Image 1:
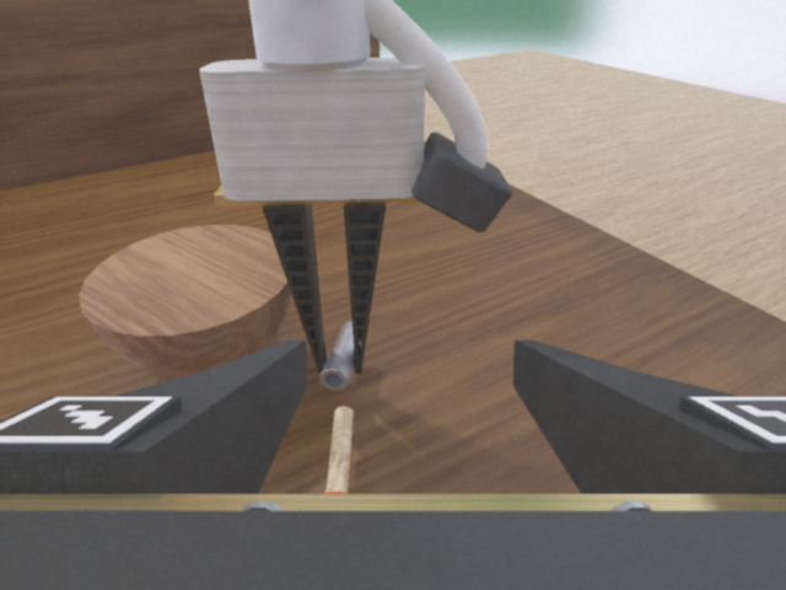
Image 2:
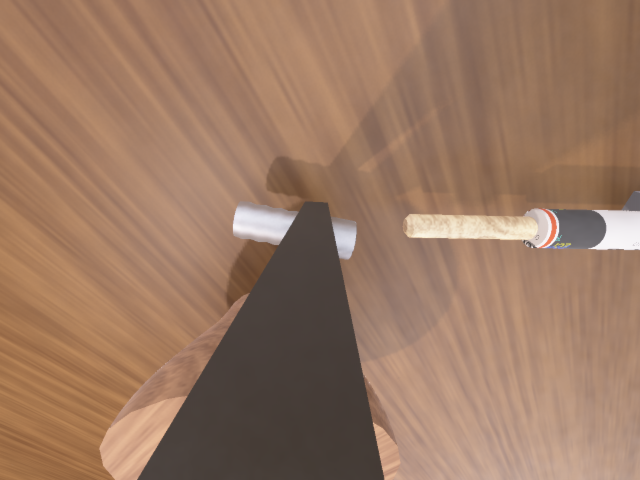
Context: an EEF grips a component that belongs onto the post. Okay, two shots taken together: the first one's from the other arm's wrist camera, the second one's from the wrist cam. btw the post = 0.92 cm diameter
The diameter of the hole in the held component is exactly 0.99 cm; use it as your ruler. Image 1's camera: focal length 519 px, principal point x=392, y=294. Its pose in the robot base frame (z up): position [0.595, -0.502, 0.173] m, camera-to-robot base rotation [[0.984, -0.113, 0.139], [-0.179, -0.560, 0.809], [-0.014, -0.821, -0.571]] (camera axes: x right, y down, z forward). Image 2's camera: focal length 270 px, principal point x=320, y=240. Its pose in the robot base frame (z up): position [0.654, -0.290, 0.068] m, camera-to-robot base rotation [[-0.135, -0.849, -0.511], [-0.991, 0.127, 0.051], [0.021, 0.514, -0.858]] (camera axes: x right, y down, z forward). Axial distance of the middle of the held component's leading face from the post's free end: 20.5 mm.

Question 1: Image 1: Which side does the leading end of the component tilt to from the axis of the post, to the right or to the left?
Left
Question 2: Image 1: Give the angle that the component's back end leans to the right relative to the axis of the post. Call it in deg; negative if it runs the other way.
11
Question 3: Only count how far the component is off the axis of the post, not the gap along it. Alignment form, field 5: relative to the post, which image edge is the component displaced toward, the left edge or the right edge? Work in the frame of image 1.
Left edge
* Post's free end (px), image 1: x=344, y=409
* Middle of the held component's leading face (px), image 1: x=333, y=380
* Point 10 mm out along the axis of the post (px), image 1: x=345, y=395
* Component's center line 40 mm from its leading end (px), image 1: x=351, y=334
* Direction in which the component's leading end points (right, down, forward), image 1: [-0.17, 0.55, -0.82]
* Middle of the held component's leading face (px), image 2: x=351, y=240
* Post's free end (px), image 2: x=405, y=225
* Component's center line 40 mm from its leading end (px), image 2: x=250, y=221
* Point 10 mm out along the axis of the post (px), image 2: x=379, y=225
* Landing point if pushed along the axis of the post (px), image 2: x=402, y=241
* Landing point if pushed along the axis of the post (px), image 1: x=330, y=409
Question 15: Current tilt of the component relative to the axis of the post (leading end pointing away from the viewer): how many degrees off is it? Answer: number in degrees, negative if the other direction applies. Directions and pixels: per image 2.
4
